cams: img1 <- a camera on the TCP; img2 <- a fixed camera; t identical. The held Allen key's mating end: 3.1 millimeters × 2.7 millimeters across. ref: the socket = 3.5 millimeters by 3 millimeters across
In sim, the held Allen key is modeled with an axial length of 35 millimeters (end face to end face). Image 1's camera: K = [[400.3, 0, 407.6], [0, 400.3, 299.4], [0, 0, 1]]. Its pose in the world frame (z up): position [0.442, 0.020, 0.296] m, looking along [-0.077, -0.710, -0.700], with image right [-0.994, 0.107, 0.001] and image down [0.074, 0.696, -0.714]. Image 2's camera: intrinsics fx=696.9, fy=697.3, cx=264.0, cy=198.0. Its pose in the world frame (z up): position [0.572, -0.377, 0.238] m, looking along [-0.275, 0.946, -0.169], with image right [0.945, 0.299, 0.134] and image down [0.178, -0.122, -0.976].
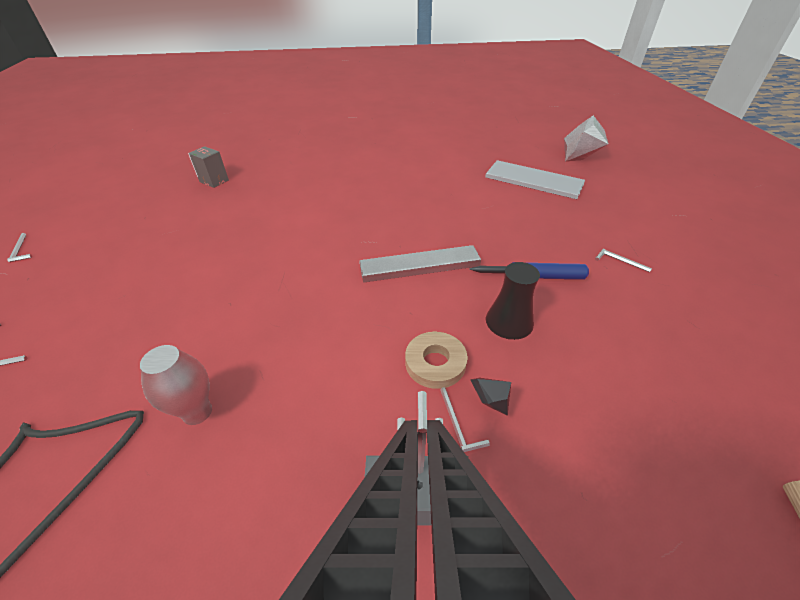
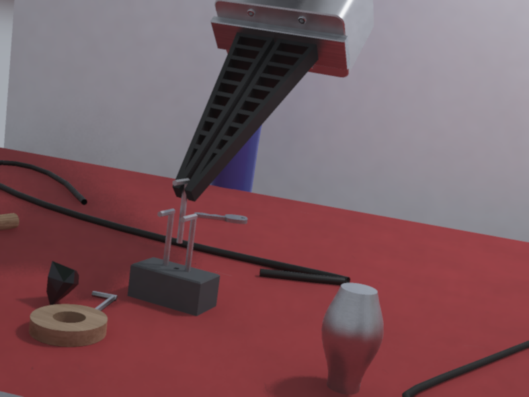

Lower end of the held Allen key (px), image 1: (419, 470)
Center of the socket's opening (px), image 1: (418, 484)
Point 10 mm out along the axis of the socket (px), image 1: (419, 474)
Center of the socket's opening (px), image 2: (176, 268)
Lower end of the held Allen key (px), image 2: (179, 243)
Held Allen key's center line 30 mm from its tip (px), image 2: (185, 187)
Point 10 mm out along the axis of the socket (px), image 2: (178, 250)
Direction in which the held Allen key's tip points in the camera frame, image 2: [-0.13, 0.98, 0.16]
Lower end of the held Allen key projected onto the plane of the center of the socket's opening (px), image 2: (176, 268)
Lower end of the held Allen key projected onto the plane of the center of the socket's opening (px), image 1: (418, 484)
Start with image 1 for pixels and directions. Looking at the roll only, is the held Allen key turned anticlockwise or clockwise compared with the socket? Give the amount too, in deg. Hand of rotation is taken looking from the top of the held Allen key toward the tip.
Hard to tell from this view: somewhere between 22 deg clockwise and 9 deg anticlockwise. A closer look or another angle would help.
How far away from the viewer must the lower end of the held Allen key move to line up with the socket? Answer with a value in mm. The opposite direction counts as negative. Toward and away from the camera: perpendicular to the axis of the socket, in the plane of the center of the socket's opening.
0.0
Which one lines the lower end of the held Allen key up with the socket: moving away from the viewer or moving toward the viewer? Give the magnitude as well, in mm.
0.0 mm
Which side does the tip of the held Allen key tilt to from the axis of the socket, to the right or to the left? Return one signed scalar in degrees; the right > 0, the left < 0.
0
